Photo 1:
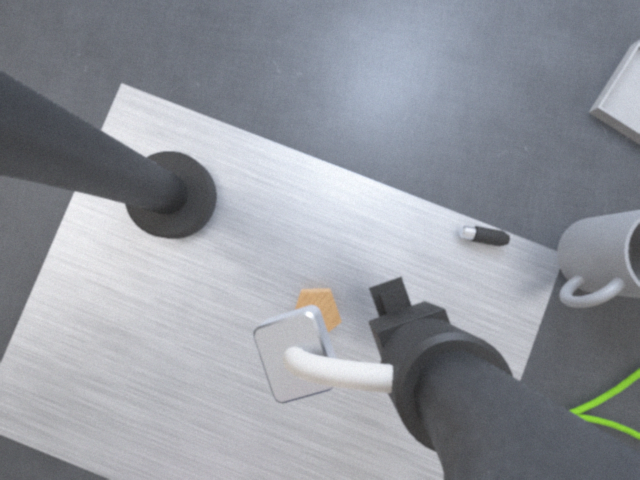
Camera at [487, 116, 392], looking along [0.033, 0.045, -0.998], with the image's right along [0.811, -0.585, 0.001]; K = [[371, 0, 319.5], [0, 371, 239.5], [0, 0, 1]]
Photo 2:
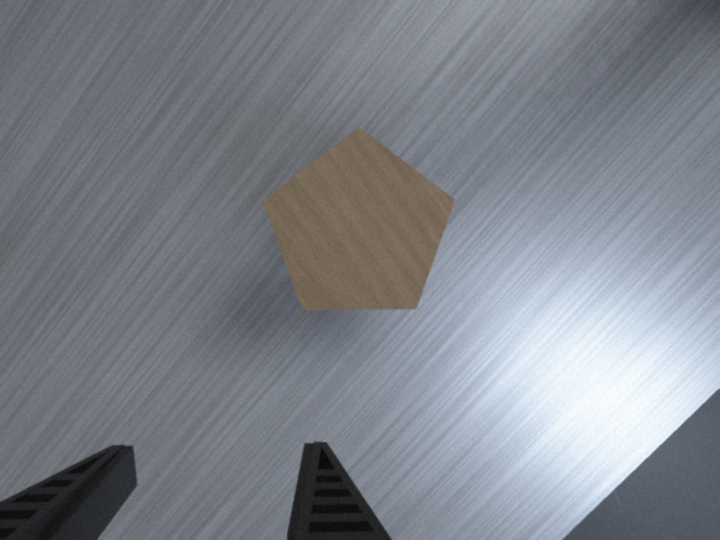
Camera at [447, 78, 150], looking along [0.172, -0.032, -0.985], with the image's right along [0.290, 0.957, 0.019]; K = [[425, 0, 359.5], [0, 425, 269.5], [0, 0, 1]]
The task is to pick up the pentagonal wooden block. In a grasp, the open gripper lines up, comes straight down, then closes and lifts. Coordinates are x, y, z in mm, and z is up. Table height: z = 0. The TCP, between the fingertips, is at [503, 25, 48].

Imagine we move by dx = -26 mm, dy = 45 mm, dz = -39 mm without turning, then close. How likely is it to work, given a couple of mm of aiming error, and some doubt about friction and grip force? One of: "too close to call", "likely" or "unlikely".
likely
